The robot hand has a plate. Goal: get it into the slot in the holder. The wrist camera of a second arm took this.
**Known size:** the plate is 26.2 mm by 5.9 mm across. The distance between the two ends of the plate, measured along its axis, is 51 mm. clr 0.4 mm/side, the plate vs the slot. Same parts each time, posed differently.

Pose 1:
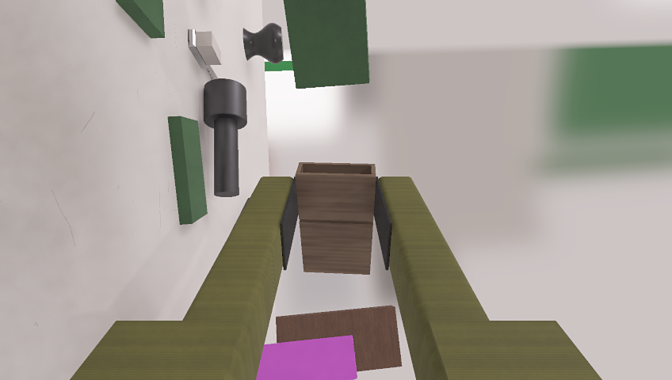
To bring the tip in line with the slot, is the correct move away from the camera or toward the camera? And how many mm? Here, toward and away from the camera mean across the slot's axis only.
9 mm toward
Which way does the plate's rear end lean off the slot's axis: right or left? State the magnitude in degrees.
5 degrees left
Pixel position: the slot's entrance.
(336,168)
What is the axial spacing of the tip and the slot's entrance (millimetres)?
30

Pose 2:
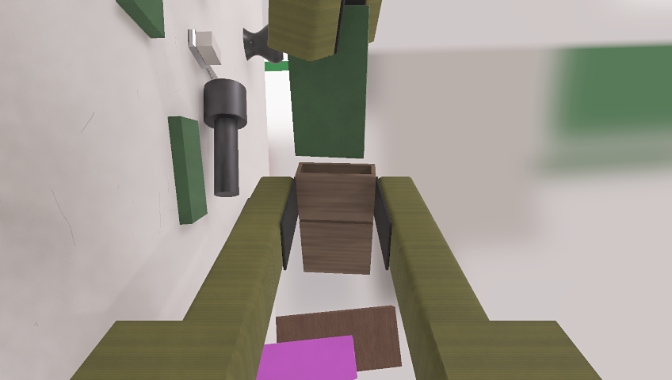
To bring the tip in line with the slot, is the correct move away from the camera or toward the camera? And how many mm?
4 mm toward
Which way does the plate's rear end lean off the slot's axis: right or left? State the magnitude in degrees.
0 degrees
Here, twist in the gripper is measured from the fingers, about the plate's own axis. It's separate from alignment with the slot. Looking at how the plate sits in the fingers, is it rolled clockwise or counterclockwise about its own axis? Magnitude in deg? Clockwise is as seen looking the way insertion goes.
24 degrees counterclockwise
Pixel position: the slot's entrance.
(336,168)
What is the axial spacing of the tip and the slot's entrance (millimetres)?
5

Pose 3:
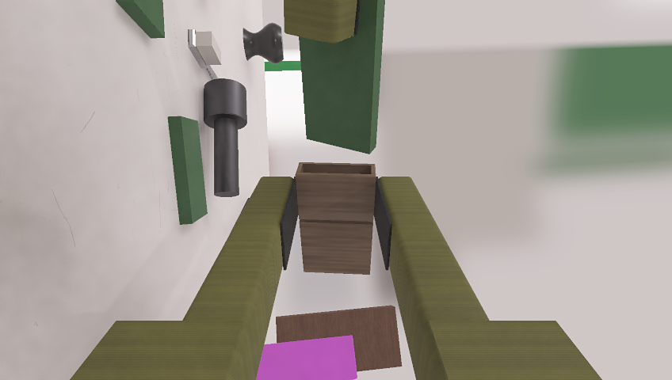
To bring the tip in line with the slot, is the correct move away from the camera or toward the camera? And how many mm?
2 mm toward
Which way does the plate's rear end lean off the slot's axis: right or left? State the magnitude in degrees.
0 degrees
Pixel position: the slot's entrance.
(336,168)
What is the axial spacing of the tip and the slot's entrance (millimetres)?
10

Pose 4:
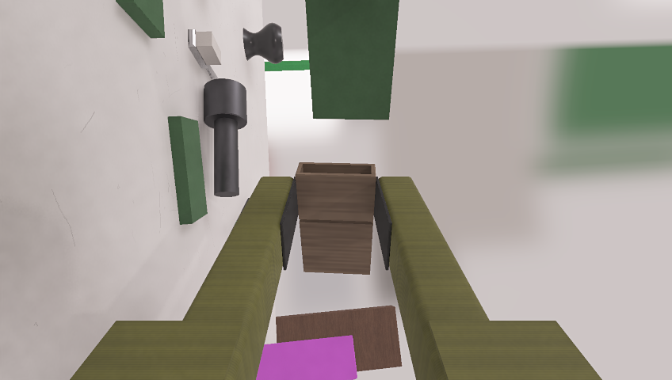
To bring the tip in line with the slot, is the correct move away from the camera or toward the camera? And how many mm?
0 mm
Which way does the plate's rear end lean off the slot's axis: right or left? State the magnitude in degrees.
0 degrees
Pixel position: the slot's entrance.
(336,168)
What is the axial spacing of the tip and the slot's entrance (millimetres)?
21

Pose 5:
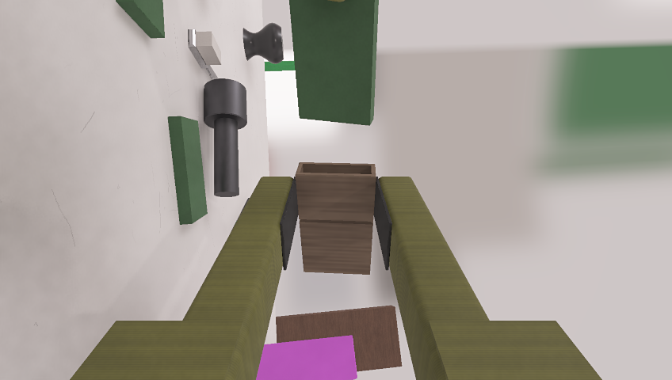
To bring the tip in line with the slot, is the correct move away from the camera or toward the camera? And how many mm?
2 mm toward
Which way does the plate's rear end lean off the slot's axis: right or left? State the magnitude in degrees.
1 degree left
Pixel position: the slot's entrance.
(336,168)
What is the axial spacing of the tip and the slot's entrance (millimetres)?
19

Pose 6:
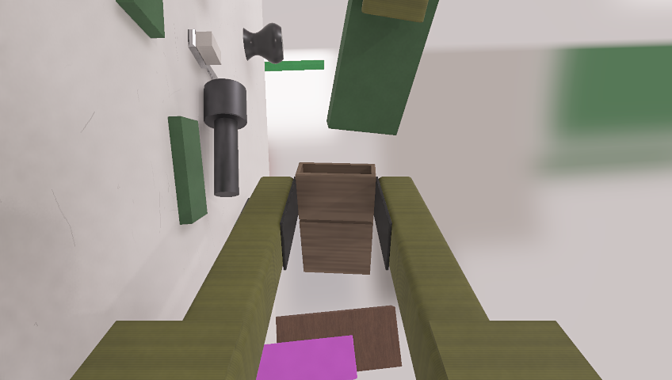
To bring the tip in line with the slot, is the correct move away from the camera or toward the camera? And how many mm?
5 mm toward
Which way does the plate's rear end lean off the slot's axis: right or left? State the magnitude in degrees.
11 degrees right
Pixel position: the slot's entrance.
(336,168)
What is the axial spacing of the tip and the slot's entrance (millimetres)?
14

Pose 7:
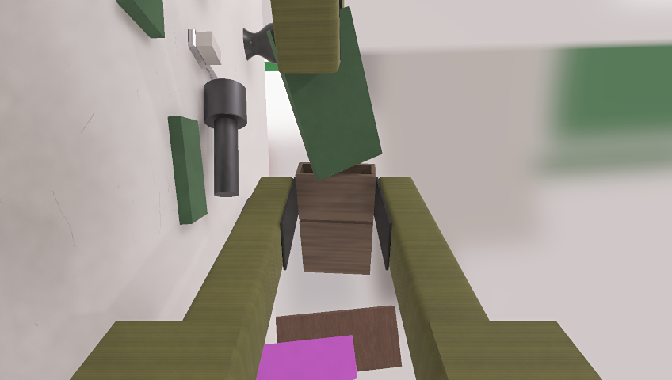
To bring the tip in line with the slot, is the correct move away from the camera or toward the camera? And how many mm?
3 mm away
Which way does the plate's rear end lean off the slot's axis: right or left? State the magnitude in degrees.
15 degrees left
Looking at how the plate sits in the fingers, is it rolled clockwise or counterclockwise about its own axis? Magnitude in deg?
27 degrees counterclockwise
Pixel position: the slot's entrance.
(336,168)
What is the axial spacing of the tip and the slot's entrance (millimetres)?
3

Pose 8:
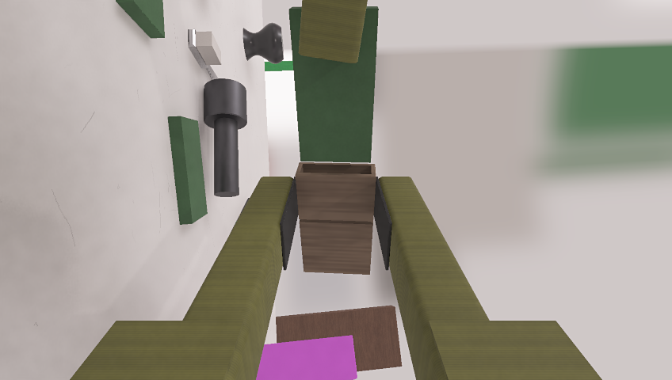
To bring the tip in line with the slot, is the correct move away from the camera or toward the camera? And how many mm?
0 mm
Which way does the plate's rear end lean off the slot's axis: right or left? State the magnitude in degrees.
0 degrees
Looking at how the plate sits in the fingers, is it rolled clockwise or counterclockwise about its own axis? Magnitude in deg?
0 degrees
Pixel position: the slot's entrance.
(336,168)
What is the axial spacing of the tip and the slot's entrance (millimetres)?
4
